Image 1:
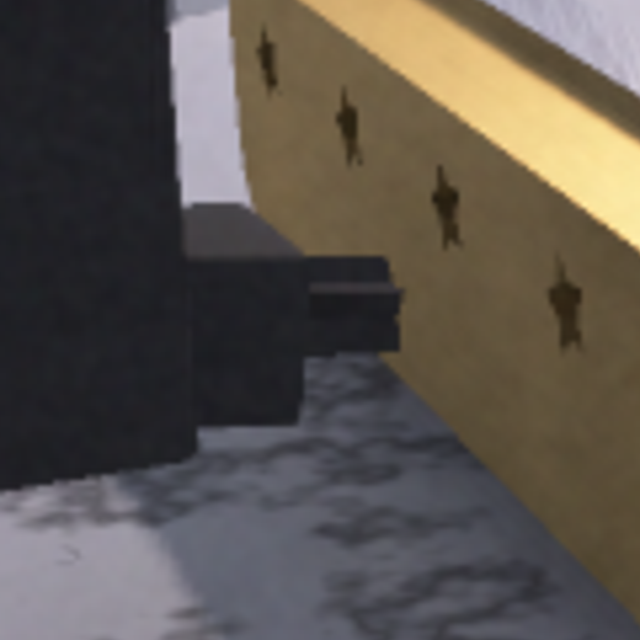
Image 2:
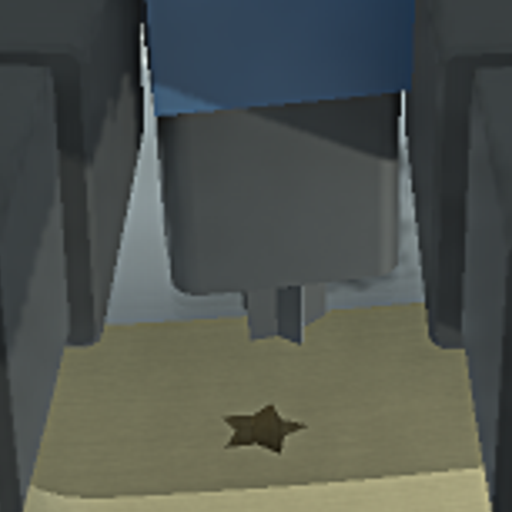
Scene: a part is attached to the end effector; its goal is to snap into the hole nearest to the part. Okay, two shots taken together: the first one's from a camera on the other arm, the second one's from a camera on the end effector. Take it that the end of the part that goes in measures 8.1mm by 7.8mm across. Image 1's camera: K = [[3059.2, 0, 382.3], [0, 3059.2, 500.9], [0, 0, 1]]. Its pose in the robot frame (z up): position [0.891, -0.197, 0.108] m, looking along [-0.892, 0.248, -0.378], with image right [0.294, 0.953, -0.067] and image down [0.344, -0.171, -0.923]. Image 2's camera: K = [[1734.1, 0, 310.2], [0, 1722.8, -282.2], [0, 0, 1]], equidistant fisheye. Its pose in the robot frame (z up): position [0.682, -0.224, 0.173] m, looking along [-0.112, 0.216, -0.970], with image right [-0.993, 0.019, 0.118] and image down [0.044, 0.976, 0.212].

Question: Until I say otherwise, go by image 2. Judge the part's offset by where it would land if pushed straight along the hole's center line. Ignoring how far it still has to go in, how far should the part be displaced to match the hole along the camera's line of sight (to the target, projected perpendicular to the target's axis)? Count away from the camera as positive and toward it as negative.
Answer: +1 mm
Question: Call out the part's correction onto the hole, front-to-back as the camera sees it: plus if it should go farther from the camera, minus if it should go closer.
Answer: +1 mm
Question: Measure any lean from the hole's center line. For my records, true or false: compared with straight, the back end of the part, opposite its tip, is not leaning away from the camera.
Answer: True
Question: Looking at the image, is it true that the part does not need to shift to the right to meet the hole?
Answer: Yes
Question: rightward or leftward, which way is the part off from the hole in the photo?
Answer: rightward
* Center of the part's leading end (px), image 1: (389, 309)
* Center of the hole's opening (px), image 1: (566, 309)
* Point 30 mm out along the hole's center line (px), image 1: (203, 369)
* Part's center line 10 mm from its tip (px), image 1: (268, 312)
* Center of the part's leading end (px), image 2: (281, 321)
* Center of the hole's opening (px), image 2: (261, 429)
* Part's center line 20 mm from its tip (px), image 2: (276, 154)
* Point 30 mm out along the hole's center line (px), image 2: (251, 171)
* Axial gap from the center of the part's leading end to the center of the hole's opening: 14 mm
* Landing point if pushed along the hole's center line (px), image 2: (285, 436)
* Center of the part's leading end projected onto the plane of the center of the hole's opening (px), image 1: (555, 282)
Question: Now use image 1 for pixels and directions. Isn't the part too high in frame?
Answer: Yes
